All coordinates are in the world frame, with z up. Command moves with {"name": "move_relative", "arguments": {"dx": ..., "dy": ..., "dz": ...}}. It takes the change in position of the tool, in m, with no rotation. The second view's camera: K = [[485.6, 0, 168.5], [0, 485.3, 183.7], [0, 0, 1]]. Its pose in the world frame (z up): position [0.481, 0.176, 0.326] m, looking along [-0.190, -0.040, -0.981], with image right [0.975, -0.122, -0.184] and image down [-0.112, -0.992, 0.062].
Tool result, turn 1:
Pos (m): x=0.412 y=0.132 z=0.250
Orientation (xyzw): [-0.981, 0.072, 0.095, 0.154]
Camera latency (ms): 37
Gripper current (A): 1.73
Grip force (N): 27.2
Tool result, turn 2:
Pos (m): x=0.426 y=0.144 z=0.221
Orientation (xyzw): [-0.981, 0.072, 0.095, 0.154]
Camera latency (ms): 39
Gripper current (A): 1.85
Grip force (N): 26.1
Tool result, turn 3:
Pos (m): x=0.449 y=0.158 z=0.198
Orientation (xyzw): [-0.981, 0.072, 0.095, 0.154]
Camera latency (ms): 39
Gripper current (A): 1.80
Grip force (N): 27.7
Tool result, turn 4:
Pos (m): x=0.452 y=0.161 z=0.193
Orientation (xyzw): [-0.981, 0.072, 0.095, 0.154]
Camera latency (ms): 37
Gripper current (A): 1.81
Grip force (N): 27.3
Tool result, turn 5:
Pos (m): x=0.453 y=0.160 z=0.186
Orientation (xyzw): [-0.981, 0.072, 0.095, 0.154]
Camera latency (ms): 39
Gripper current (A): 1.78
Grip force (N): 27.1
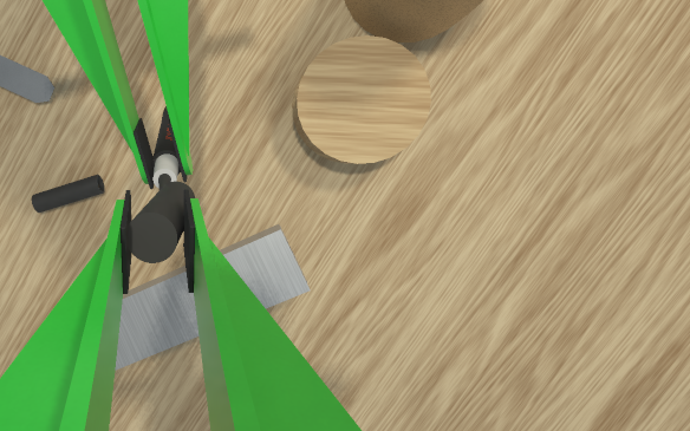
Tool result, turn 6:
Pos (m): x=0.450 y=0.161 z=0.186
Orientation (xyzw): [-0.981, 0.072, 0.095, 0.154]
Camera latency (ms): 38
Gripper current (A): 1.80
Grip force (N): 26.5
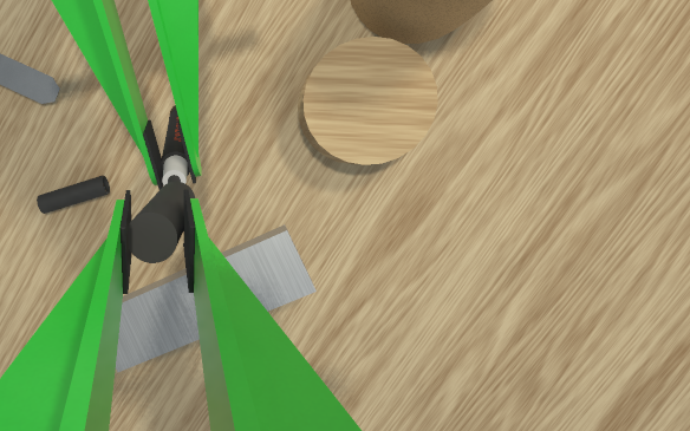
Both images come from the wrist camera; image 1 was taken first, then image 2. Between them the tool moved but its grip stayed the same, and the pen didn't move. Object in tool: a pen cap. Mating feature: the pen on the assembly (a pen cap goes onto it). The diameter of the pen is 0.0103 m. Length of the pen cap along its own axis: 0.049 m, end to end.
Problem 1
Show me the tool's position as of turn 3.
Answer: x=0.449 y=0.158 z=0.198

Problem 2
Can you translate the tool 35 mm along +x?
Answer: {"name": "move_relative", "arguments": {"dx": 0.035, "dy": 0.000, "dz": 0.000}}
